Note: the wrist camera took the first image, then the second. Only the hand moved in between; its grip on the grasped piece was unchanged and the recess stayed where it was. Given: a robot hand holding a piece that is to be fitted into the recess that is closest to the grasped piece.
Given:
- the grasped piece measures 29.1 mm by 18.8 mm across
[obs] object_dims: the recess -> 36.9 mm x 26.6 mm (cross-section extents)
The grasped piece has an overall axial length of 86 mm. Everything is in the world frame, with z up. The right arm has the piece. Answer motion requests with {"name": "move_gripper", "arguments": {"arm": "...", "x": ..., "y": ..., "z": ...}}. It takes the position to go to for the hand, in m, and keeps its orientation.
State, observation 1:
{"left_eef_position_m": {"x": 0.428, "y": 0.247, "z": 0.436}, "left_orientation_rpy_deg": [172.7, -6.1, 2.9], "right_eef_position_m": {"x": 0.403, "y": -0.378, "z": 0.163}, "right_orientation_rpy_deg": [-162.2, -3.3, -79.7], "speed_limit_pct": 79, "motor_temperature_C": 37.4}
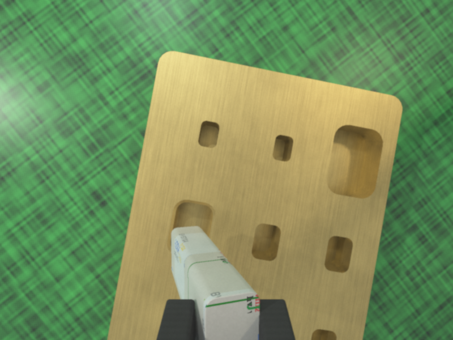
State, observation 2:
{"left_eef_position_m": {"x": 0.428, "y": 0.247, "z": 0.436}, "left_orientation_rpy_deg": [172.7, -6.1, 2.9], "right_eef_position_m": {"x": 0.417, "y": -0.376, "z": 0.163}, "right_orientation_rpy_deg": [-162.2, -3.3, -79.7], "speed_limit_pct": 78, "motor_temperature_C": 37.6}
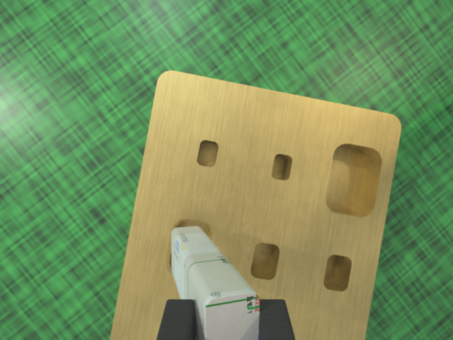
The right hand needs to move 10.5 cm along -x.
{"name": "move_gripper", "arguments": {"arm": "right", "x": 0.312, "y": -0.376, "z": 0.163}}

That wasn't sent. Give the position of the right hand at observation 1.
{"x": 0.403, "y": -0.378, "z": 0.163}
